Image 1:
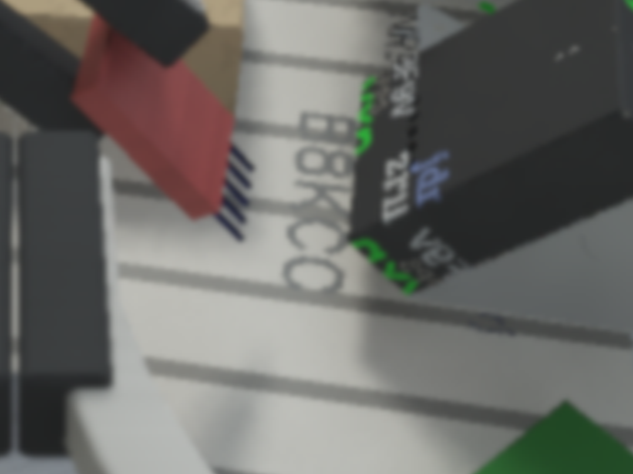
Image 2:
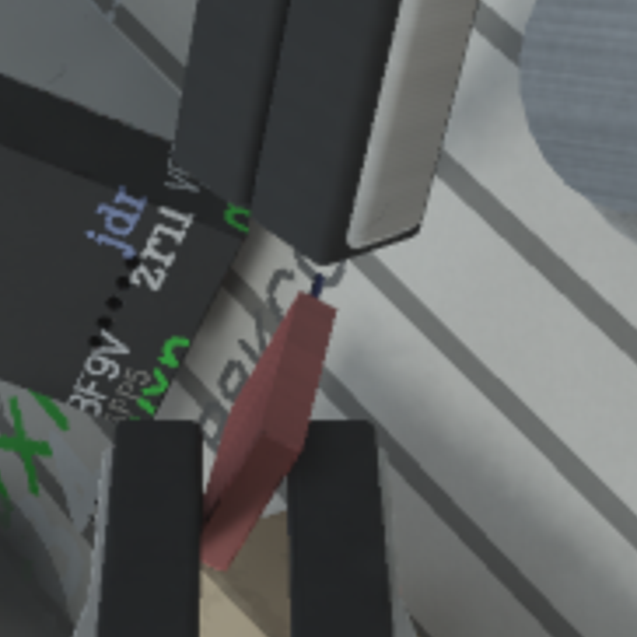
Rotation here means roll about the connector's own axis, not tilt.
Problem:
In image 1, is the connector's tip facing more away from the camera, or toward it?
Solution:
away
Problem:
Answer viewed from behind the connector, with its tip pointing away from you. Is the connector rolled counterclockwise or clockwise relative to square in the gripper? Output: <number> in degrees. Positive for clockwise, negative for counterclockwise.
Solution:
+25
